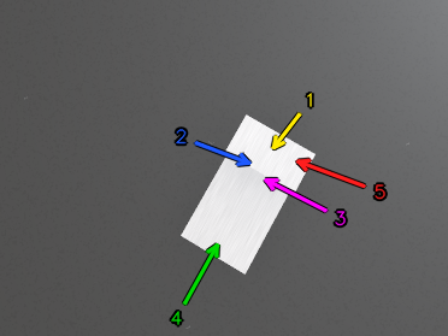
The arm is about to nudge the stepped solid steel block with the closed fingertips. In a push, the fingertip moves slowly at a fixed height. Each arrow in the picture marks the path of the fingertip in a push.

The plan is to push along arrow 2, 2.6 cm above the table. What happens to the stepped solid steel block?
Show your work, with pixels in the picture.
The push goes from (196, 143) to (248, 162).
In the picture, it goes mostly right.
The center of mass is at (256, 176).
The push's line passes above the center of mass.
Pushing right, above the center of mass, turns it clockwise.
Answer: It slides, and turns clockwise by about 20° (seen from above).
